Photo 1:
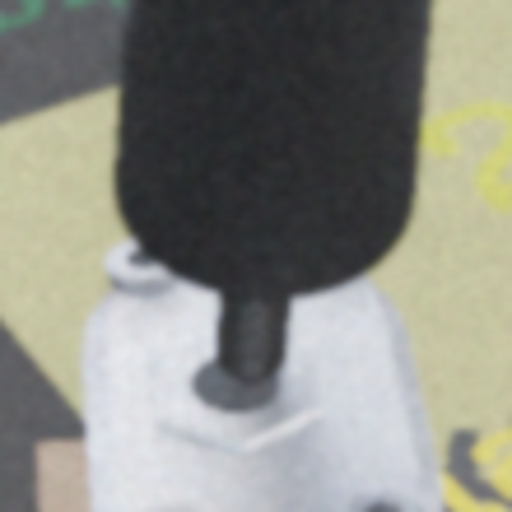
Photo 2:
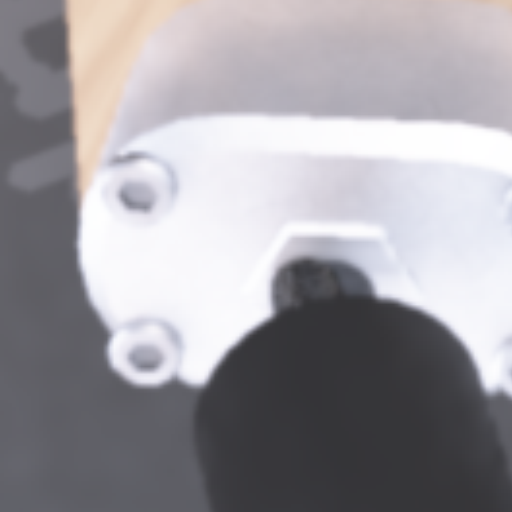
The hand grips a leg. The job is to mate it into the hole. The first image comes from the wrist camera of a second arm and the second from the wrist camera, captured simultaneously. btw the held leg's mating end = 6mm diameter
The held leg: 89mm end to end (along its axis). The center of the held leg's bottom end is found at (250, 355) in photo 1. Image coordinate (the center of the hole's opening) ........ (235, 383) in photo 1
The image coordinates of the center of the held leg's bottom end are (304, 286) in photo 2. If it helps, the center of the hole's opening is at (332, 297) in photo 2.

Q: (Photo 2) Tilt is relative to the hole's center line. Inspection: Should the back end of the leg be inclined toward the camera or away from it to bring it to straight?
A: The back end should be inclined 3° away from the camera.
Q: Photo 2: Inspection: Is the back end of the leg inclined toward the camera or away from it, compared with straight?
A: The back end is inclined 3° toward the camera.
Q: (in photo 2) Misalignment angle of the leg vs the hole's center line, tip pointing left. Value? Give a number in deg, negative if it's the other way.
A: 12
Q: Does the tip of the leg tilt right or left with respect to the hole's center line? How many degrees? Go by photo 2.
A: left, 12 degrees
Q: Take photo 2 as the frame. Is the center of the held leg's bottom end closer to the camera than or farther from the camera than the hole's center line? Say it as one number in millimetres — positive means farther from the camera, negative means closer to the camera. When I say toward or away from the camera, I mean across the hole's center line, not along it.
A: -1.1
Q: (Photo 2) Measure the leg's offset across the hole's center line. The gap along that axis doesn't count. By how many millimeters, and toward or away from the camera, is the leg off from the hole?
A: 1.1 mm toward the camera.
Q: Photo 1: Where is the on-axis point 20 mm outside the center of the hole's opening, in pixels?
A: (235, 169)
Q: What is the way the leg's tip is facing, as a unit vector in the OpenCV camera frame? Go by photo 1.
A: [0.01, 0.54, 0.84]
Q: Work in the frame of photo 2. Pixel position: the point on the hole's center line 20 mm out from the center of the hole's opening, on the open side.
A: (315, 440)
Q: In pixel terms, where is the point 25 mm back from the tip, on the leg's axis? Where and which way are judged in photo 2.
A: (353, 462)
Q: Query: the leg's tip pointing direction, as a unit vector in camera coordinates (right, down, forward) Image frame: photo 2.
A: [-0.23, -0.52, 0.82]
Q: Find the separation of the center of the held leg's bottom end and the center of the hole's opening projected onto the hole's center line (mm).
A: 0.7 mm
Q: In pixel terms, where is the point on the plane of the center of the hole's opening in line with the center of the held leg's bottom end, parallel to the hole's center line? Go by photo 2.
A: (304, 281)
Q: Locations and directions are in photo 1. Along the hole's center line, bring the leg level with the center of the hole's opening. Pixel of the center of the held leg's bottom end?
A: (250, 362)
